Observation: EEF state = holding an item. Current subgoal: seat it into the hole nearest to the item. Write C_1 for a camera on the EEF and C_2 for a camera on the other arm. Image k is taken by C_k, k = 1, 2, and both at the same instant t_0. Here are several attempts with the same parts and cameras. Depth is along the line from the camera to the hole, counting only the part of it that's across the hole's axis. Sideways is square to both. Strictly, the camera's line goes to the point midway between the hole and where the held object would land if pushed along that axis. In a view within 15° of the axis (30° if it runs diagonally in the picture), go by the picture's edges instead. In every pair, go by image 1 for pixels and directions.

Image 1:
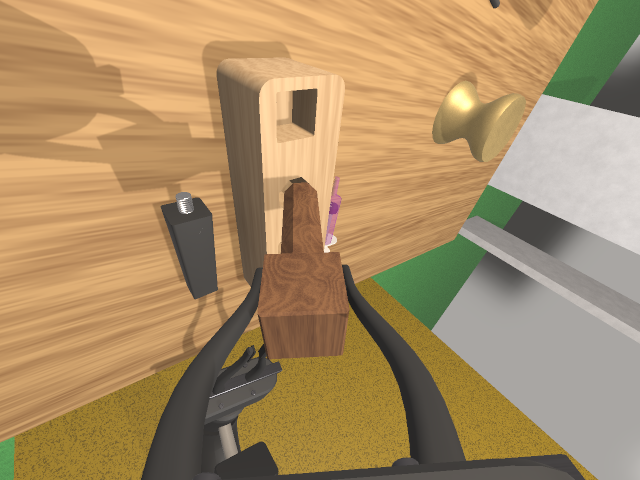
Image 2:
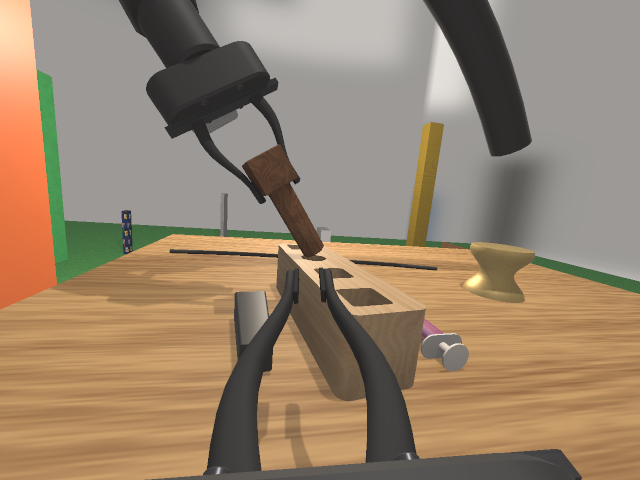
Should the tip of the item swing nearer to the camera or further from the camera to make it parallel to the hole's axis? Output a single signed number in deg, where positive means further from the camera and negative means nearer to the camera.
-25
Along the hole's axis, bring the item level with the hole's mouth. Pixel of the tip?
(295, 191)
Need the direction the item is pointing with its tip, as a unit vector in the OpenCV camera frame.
[-0.06, -0.65, 0.76]

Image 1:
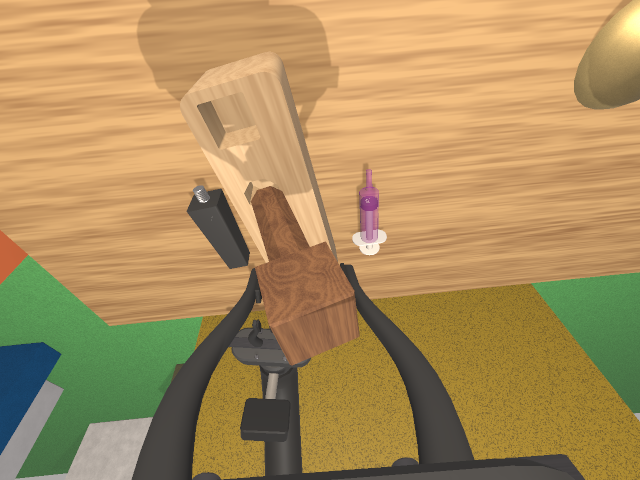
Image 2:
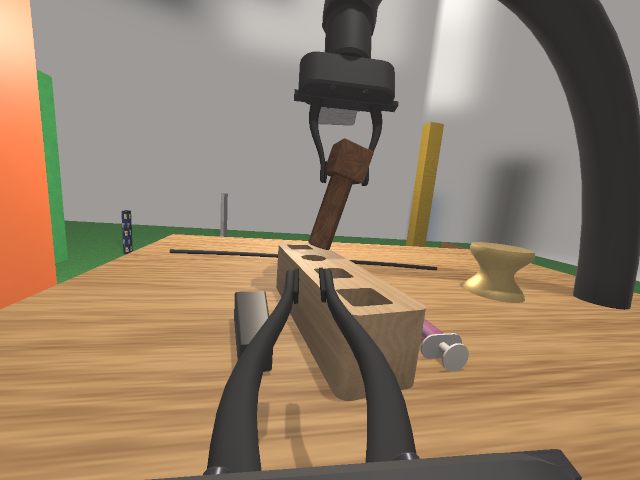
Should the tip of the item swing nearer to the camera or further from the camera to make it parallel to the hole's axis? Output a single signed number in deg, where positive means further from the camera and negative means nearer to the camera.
-7
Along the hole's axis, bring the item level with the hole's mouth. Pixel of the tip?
(269, 191)
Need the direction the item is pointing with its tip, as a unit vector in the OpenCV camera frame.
[-0.33, -0.60, 0.73]

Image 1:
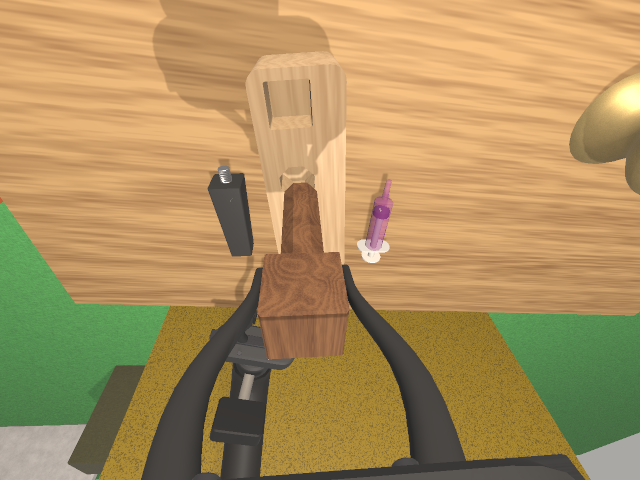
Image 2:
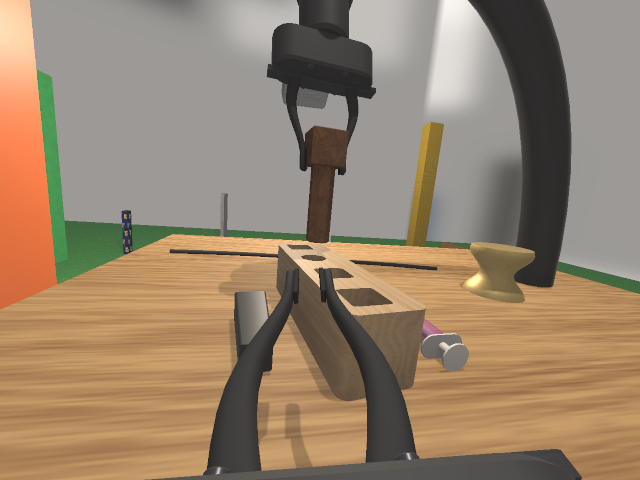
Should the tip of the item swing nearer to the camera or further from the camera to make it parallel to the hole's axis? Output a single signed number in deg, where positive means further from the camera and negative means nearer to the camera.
0
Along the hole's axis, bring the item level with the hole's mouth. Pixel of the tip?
(300, 183)
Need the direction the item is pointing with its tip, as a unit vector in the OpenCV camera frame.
[-0.06, -0.65, 0.76]

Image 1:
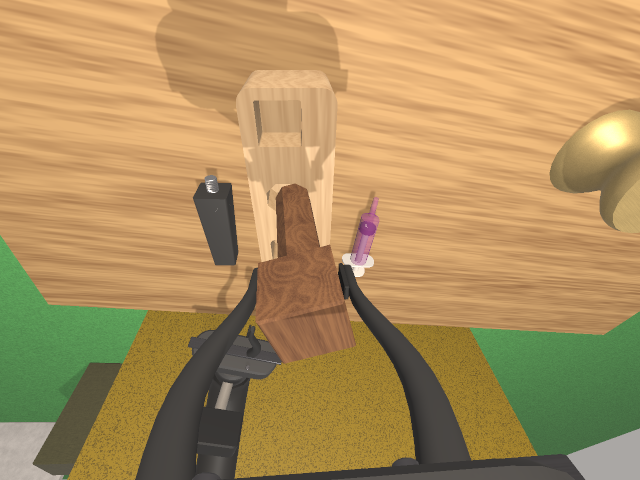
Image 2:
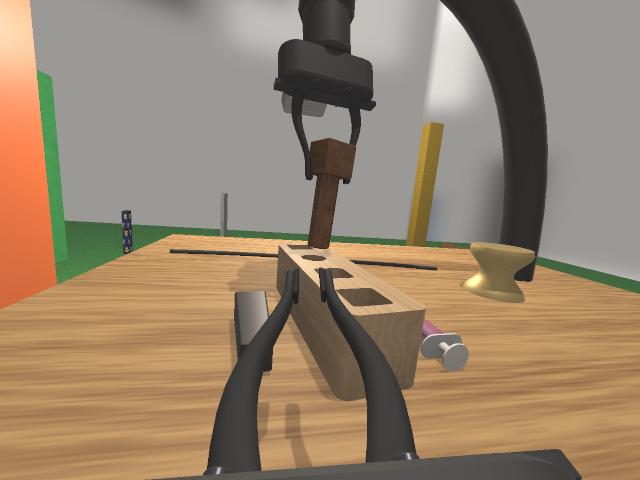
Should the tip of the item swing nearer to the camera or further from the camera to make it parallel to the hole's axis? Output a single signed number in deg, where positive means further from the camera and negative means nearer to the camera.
-1
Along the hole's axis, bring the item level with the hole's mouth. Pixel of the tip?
(293, 190)
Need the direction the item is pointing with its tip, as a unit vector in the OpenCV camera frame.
[-0.13, -0.63, 0.77]

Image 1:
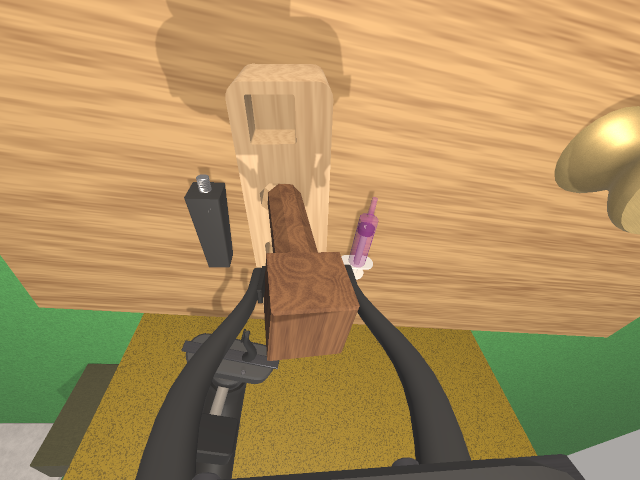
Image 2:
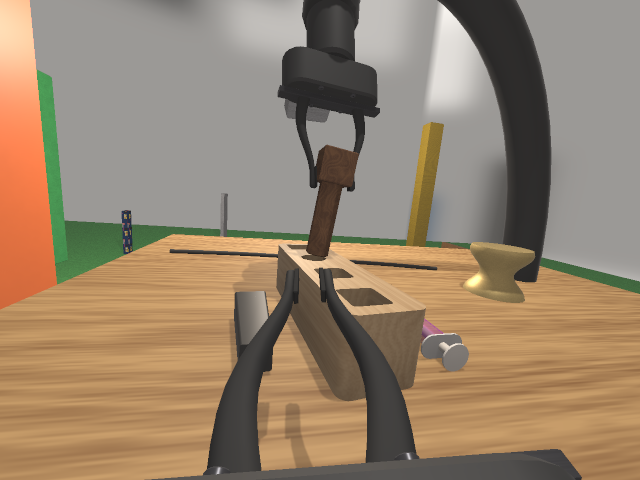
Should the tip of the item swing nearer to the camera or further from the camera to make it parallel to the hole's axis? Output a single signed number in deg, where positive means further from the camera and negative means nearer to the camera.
-1
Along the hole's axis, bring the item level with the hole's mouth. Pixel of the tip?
(284, 195)
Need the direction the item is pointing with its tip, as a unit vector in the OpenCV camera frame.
[-0.19, -0.63, 0.75]
